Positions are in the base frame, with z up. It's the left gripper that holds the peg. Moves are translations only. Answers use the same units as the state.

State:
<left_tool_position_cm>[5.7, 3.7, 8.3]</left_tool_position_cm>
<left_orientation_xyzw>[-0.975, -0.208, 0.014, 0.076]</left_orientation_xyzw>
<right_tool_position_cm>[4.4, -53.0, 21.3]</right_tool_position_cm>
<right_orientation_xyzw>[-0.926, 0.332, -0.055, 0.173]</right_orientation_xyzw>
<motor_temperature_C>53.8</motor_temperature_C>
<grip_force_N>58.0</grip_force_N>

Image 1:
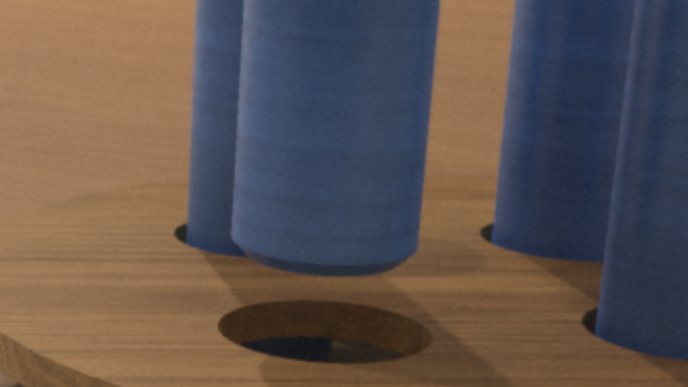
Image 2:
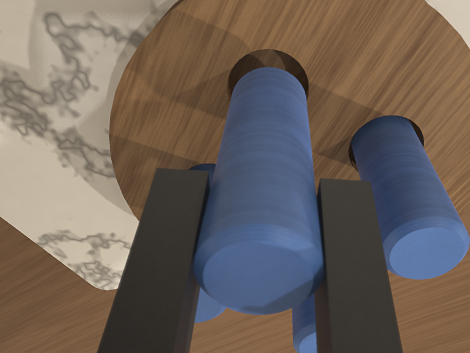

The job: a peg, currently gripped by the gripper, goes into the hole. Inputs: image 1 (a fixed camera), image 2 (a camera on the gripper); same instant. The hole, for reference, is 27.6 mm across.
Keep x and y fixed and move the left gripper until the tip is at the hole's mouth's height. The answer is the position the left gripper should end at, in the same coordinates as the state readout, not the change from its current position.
[5.7, 3.7, 7.3]
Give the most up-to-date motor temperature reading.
53.8 C
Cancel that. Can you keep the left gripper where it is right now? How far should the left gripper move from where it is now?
[0.0, 0.0, 0.0]
